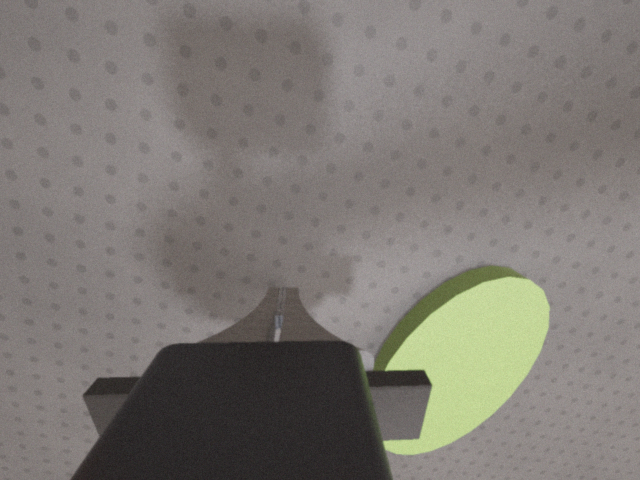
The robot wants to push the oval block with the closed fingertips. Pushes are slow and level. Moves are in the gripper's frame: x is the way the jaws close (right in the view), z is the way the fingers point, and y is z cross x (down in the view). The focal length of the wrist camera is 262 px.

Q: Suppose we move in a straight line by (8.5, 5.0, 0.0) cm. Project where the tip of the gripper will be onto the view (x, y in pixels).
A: (437, 367)

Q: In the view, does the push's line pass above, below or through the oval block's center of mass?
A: Through it

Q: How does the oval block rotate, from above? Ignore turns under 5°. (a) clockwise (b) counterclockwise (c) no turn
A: c
